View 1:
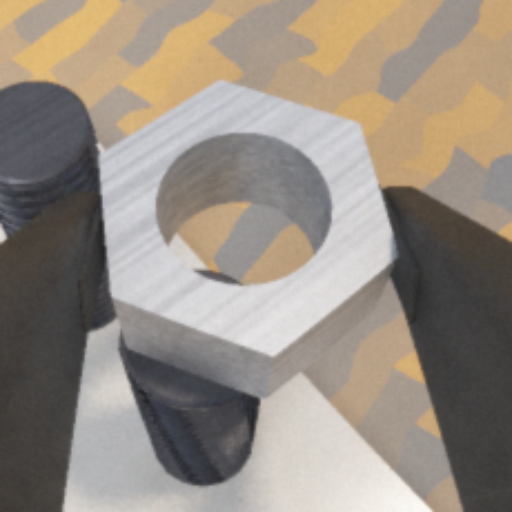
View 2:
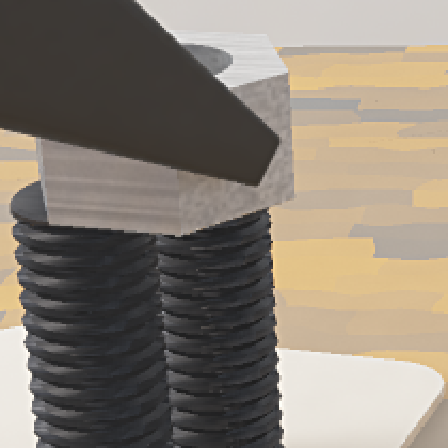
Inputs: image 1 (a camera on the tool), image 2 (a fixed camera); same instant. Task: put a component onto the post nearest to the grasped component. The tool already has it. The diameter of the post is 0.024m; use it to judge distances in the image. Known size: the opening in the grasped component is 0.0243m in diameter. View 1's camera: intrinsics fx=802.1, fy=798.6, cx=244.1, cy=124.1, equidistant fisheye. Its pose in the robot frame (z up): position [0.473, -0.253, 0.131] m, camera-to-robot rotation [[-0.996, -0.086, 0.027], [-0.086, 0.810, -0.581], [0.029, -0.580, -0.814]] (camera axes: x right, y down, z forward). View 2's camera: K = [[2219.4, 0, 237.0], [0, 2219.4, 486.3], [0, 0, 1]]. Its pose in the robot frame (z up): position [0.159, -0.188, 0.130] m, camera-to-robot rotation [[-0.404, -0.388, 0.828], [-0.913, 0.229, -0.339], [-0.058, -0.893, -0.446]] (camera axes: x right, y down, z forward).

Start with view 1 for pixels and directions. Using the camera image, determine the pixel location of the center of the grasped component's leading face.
(240, 268)
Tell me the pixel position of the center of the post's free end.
(194, 334)
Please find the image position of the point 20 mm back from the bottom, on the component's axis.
(244, 206)
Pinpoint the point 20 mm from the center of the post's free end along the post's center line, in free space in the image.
(190, 281)
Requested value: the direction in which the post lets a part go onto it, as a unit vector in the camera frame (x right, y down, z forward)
[-0.03, 0.58, 0.81]
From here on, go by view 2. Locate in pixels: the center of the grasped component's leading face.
(164, 189)
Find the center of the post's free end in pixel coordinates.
(81, 194)
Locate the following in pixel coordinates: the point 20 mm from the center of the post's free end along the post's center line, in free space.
(69, 71)
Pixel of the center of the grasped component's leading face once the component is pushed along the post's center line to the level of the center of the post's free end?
(164, 190)
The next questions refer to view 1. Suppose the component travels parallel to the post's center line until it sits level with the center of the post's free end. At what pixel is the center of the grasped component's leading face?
(240, 268)
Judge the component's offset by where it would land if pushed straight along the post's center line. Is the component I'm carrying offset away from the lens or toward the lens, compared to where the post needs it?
It's offset away from the lens.
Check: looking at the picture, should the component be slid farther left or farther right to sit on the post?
Farther left
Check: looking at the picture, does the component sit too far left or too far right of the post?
Too far right
